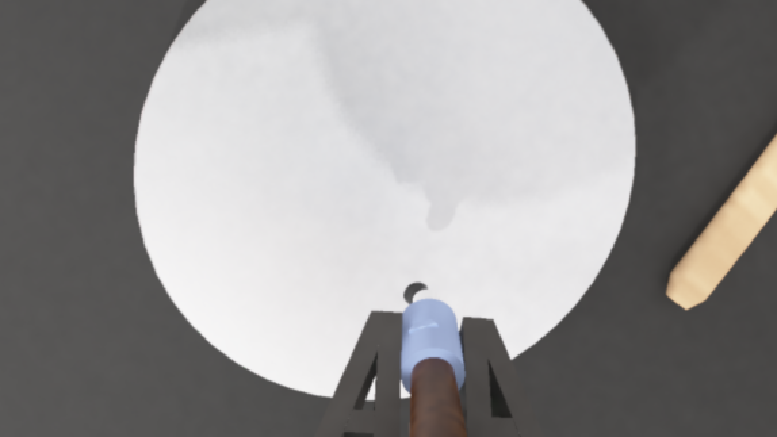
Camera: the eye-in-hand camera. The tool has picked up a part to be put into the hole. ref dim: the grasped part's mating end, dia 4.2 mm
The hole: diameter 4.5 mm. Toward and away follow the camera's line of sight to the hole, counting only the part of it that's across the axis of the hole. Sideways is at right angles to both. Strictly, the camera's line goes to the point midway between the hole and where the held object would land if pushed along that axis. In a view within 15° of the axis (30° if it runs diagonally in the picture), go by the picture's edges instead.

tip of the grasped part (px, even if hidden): [426, 300]
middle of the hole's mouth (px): [416, 294]
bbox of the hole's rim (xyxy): [403, 282, 429, 305]
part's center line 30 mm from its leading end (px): [436, 419]
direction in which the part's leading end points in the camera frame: [-0.04, -0.54, 0.84]
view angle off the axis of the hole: 30.1 degrees
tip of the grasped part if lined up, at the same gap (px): [430, 323]
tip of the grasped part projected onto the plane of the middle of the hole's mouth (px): [412, 271]

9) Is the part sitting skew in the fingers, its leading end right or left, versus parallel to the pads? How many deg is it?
0.0 degrees

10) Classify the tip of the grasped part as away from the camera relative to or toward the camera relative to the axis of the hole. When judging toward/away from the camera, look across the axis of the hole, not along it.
toward

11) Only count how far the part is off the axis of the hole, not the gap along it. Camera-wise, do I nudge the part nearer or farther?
farther

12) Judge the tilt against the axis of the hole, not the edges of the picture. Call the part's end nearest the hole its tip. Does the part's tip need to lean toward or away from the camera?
It needs to lean toward the camera.

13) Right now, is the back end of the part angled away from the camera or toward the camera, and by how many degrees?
Toward the camera, 5.0 degrees

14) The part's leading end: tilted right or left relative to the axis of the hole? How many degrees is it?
right, 9.5 degrees

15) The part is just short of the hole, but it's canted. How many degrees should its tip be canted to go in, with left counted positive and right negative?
+9.5°
